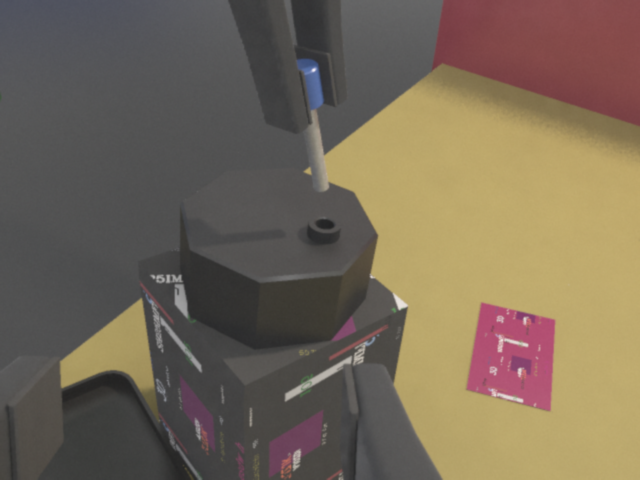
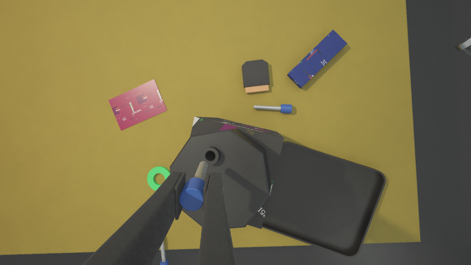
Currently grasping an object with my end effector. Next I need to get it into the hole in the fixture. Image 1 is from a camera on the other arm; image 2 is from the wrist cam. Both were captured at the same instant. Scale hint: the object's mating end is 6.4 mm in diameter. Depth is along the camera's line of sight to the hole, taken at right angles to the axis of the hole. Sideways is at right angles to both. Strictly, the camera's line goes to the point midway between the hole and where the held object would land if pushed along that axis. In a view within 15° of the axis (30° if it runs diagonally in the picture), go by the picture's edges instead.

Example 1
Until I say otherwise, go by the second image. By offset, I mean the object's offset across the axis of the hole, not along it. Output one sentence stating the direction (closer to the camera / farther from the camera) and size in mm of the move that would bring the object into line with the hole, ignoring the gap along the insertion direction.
Move it 2.4 mm closer to the camera.
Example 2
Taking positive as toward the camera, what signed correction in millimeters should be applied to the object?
+2.4 mm
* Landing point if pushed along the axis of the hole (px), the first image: x=317, y=218
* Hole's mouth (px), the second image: x=210, y=156
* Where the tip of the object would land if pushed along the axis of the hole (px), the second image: x=209, y=161
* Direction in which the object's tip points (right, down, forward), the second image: [-0.02, -0.20, 0.98]
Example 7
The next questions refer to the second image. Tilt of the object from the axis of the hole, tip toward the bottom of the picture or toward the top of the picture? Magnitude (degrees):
Up, 14°
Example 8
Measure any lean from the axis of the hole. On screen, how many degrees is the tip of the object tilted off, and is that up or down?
14°, up
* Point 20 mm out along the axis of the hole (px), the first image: x=330, y=184
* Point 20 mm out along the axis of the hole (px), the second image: x=202, y=159
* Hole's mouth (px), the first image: x=324, y=223
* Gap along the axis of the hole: 16.0 mm
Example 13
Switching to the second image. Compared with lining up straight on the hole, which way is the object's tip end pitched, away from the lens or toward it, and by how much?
Away from the lens, 6°
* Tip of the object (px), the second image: x=203, y=164
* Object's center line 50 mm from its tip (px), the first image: x=302, y=80
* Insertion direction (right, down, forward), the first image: [-0.11, 0.80, 0.59]
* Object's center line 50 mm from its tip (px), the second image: x=193, y=195
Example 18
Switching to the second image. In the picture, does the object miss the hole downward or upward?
It misses downward in the picture.
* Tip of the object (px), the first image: x=321, y=187
